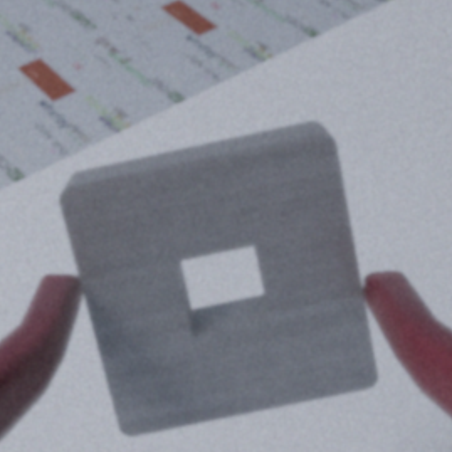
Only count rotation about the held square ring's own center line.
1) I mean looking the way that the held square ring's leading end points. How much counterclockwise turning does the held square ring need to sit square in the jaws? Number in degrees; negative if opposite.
-12

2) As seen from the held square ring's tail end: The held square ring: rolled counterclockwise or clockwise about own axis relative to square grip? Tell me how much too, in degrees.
counterclockwise, 12°

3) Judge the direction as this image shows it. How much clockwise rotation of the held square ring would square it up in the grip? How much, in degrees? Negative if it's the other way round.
+12

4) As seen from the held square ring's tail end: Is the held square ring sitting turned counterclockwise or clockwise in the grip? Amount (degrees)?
counterclockwise, 12°

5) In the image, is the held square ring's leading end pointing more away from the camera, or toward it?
away
